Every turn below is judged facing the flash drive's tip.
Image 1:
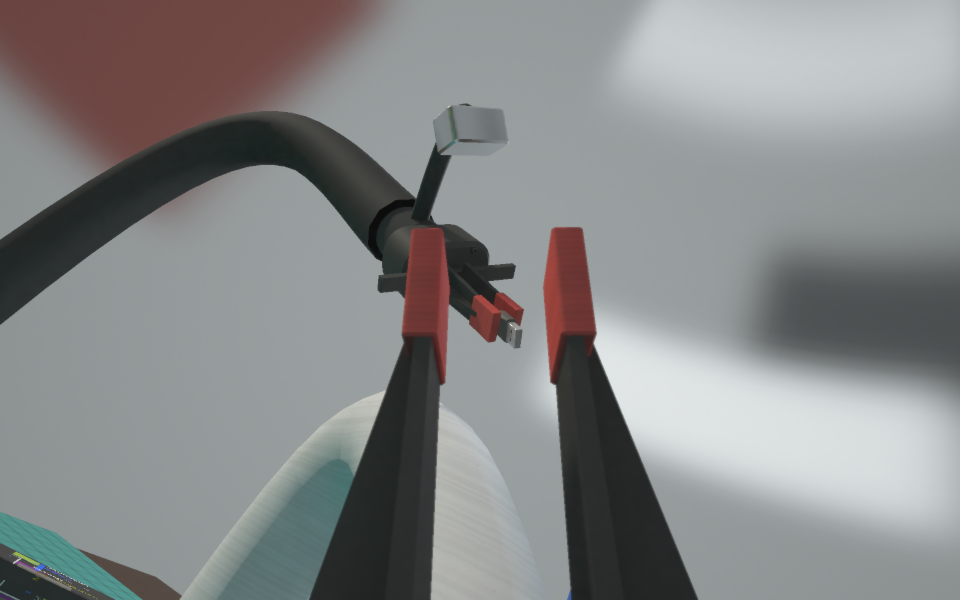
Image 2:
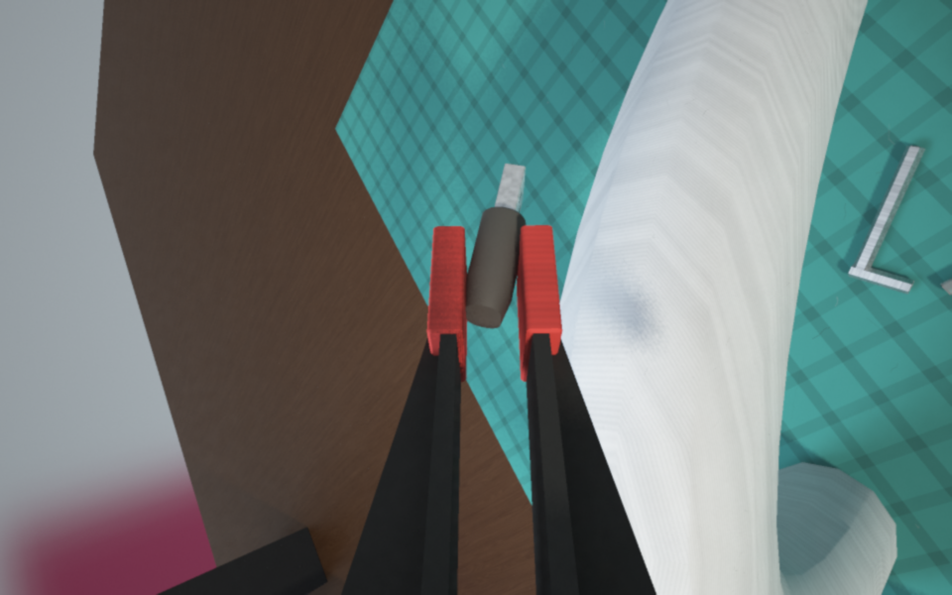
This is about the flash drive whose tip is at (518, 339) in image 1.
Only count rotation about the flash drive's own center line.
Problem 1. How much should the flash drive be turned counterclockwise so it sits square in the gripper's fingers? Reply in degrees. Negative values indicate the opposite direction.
1.1
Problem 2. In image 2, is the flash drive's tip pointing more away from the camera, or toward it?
away
